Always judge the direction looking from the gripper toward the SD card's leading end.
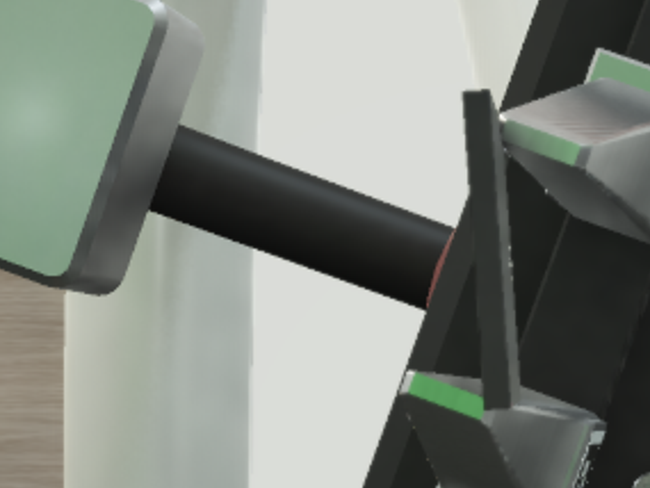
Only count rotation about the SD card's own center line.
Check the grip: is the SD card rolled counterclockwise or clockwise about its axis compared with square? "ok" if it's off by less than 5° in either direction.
clockwise
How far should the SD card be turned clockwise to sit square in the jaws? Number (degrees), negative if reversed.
-24
